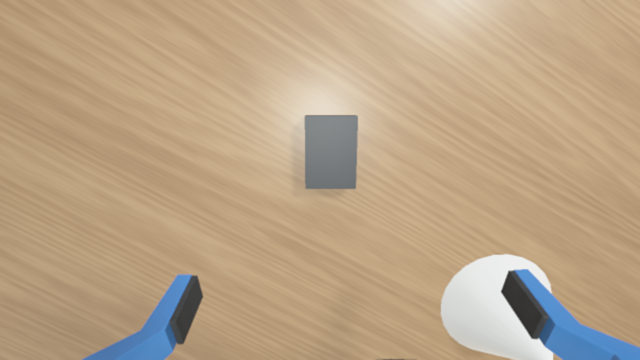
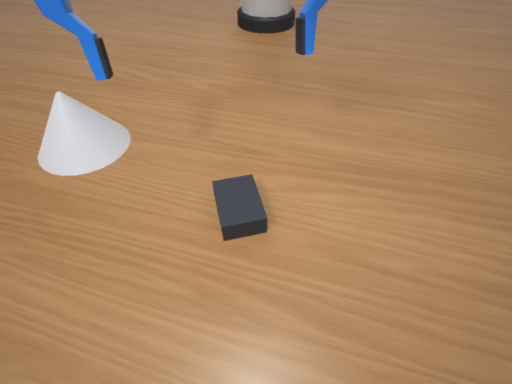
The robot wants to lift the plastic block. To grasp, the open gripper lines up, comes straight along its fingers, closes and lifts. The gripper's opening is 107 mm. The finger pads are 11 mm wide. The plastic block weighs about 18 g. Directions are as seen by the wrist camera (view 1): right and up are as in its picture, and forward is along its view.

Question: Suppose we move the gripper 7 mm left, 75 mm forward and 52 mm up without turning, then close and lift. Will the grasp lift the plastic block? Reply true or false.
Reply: true
